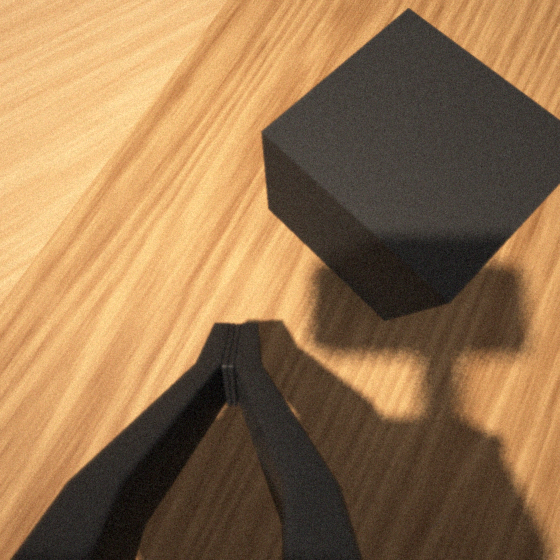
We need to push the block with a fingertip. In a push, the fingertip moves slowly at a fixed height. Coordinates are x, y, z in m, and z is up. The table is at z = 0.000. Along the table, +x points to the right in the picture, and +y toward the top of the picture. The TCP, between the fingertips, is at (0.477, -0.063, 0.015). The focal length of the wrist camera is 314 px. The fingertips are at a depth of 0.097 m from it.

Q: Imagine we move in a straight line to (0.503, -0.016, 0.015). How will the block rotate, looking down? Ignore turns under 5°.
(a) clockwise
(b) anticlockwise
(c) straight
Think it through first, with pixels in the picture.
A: The push goes from (237, 342) to (316, 202).
In the picture, it goes mostly up.
The center of mass is at (395, 184). Projected to the push's height, it's at (387, 195).
The push's line passes left of the center of mass.
Pushing up, left of the center of mass, turns it clockwise.
Answer: a
